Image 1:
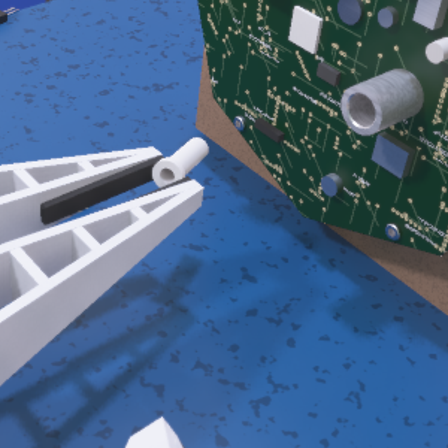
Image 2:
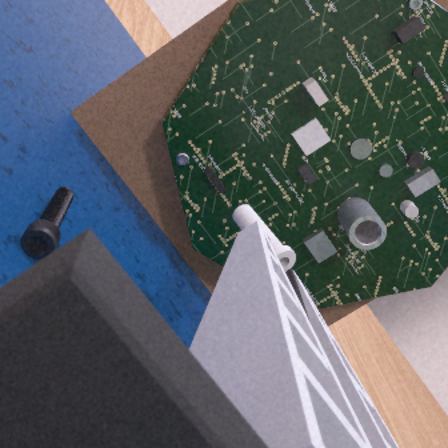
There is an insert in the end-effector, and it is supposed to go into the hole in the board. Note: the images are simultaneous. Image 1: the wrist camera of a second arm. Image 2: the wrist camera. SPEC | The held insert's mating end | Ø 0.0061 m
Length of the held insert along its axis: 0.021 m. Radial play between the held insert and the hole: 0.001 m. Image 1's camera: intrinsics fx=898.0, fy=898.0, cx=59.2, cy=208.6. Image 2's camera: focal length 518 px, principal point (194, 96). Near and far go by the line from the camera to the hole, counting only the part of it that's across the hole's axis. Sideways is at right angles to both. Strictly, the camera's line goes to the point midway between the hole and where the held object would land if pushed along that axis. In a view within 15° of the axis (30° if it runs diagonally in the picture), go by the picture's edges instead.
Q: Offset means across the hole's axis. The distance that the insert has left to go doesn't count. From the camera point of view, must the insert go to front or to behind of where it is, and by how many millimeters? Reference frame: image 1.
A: To front, 43.9 mm
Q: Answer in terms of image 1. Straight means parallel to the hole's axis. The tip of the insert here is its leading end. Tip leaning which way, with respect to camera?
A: Away from the camera.
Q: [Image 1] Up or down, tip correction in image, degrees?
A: Down 10°
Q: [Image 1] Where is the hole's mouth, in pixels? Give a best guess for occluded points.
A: (360, 110)
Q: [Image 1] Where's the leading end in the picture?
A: (197, 148)
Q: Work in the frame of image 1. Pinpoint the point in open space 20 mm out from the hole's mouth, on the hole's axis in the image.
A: (297, 137)
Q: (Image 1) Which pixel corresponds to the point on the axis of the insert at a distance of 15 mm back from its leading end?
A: (175, 167)
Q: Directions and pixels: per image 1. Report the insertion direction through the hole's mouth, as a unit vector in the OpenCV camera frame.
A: [0.84, -0.35, 0.41]
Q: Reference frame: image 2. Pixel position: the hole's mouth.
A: (367, 232)
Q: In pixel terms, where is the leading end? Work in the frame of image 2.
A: (241, 213)
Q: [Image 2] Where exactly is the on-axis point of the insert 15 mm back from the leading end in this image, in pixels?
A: (270, 248)
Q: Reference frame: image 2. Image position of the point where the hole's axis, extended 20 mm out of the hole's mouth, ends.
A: (391, 266)
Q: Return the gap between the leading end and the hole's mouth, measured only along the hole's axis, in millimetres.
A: 16.1
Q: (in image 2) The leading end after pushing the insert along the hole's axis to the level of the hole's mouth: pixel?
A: (237, 190)
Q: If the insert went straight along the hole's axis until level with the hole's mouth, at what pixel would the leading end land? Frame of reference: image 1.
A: (243, 129)
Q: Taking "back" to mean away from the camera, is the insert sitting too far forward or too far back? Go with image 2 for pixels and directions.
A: too far forward
